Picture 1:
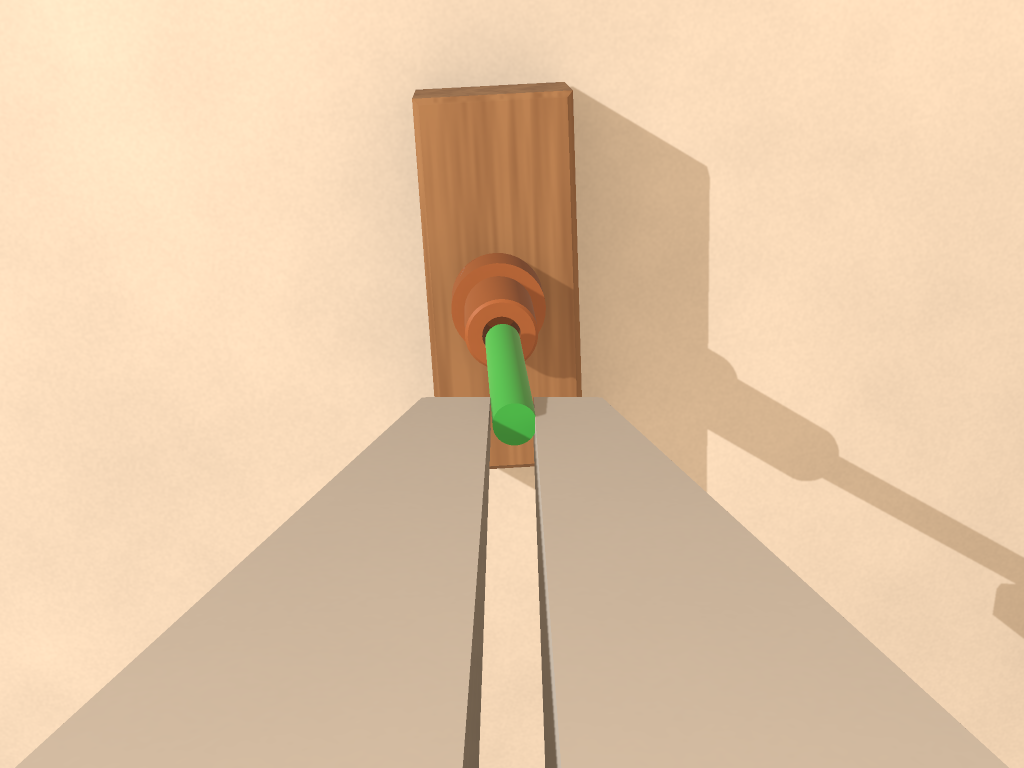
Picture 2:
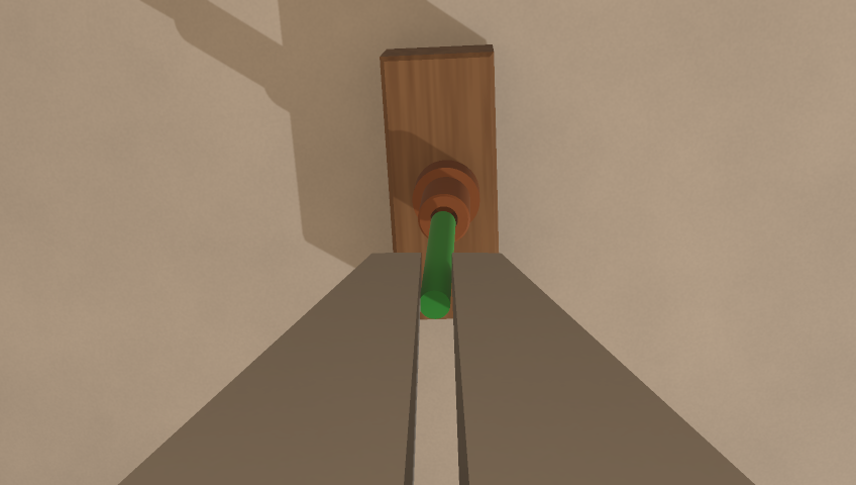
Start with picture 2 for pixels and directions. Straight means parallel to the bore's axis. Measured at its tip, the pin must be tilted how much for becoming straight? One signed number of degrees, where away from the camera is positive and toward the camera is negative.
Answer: +3°
